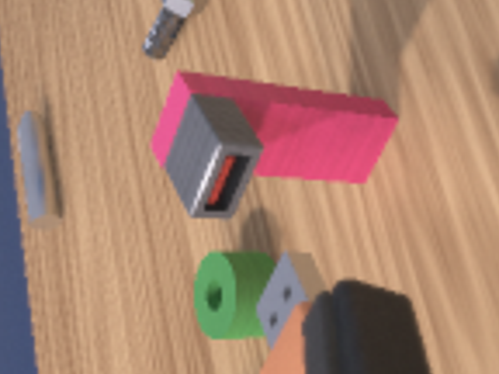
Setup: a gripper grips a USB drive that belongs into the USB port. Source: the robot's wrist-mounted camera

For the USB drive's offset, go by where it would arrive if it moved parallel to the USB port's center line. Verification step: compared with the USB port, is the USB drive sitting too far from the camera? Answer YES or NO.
NO
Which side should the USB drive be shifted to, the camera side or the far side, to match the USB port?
The far side, 4.2 mm.
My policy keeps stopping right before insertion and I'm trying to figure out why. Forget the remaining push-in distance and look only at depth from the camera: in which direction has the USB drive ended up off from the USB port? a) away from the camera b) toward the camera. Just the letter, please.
b
